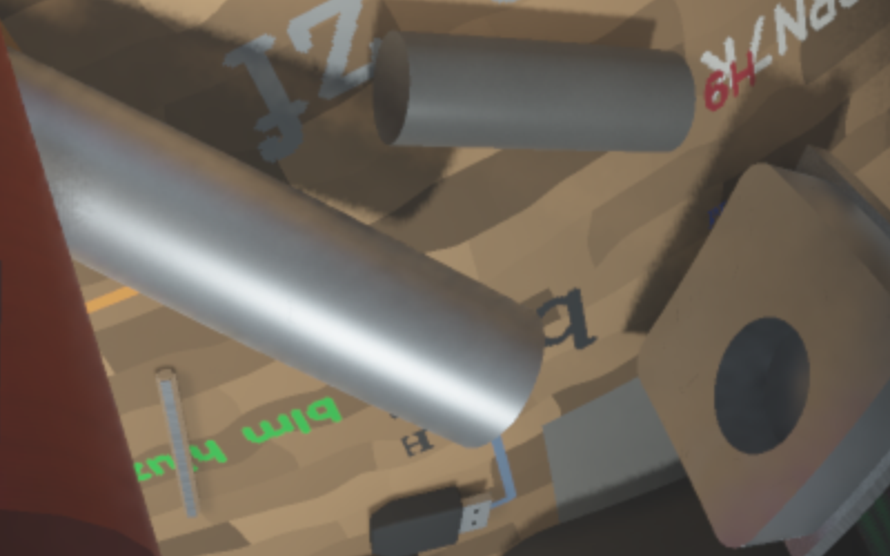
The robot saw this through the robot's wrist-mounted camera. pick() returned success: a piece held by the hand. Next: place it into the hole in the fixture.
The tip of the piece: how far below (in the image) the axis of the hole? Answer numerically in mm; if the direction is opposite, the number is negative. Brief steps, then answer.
Tip at (496, 377), hole at (760, 385)
Gap along the axis ≈ 70.8 mm
Pushed straight in, it lands at (759, 390)
Its miss has a component of 5.1 px toward the bottom of the picture
Scale that way ≈ 5.17 px/mm
Offset = 5.1 / 5.17 = 1.0 mm
Answer: +1.0

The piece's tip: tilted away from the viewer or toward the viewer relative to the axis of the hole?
toward

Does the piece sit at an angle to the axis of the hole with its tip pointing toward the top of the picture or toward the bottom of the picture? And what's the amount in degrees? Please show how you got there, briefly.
Tip at (496, 377)
50 mm back along its center line: (228, 245)
If it were straight, that would be at (201, 341)
The difference has a component of 99.9 px toward the top of the picture
At about 6.98 px/mm, that's 99.9 / 6.98 = 14.3 mm
Its back end leans asin(14.3 / 50) = 17° that way, so its tip points toward the bottom of the picture
Answer: 17 deg down
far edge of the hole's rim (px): (714, 384)
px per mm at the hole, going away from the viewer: 3.5
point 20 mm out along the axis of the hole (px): (701, 384)
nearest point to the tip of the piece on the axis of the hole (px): (498, 371)
